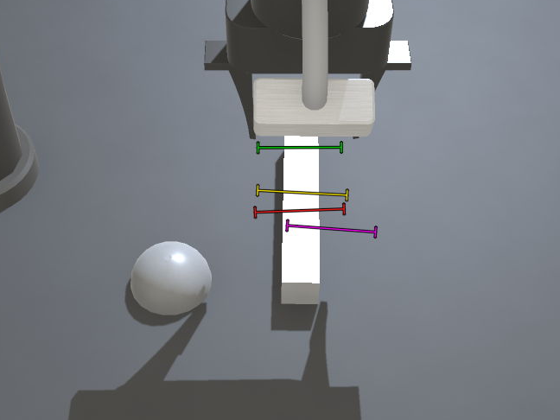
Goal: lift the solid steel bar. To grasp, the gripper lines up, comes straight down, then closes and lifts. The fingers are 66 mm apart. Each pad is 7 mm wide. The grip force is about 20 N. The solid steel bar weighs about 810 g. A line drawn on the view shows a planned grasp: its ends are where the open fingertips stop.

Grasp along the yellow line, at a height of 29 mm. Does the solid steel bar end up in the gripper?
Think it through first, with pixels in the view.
Open fingertips: [257, 190] and [346, 195]
Way in: clear.
Between the pads: nothing. They close 3 mm short of it.
Answer: No.
